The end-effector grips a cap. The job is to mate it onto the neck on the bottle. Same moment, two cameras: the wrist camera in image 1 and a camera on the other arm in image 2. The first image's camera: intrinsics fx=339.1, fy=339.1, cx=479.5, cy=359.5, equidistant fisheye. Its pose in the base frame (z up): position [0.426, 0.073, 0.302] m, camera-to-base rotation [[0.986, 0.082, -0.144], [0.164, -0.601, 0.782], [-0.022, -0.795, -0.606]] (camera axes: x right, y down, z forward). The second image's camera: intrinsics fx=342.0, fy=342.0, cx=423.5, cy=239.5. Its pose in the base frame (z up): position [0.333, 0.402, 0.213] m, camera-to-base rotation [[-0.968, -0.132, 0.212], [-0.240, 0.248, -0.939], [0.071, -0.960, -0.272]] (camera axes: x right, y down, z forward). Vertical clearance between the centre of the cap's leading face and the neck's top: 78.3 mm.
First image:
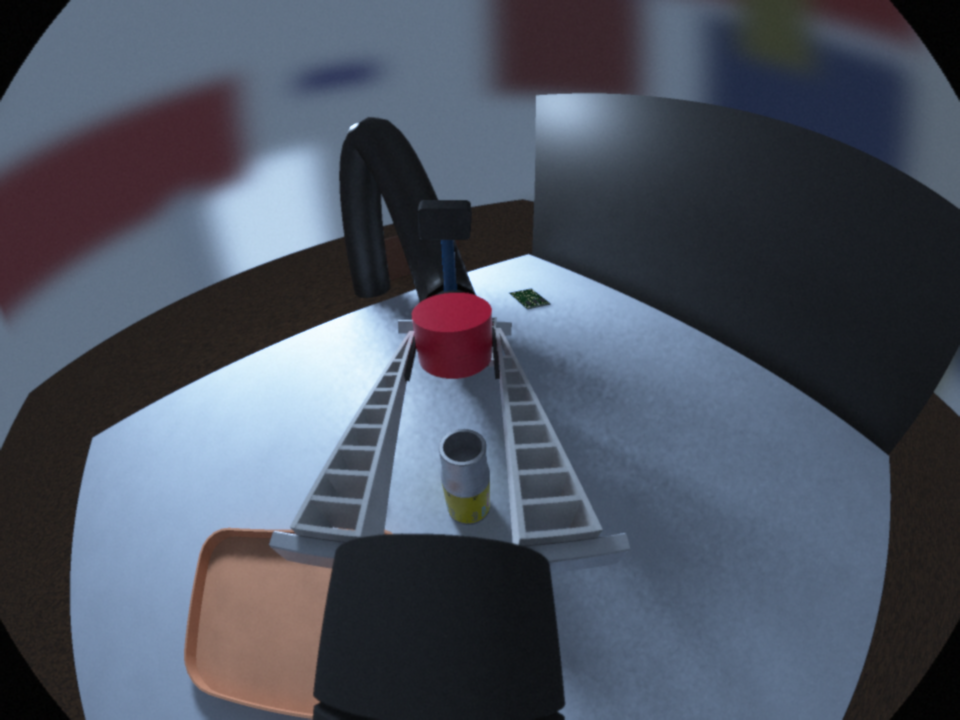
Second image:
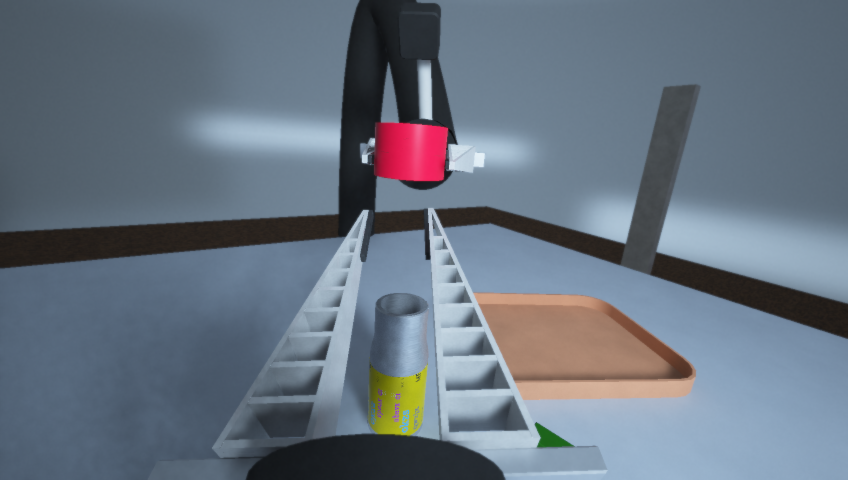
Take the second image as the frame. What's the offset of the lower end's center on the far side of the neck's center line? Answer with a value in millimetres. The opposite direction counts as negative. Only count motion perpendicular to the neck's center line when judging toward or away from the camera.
+1
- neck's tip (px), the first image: [462, 446]
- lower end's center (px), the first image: [455, 355]
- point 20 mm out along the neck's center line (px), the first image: [460, 427]
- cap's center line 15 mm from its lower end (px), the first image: [453, 331]
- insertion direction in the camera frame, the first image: [0.02, 0.80, 0.61]
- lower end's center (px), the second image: [408, 176]
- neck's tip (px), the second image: [402, 303]
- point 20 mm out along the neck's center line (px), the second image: [404, 273]
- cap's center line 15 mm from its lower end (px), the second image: [410, 149]
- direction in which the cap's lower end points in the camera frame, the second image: [-0.07, 0.96, 0.27]
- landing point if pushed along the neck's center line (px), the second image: [401, 303]
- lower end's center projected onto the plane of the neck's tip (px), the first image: [463, 447]
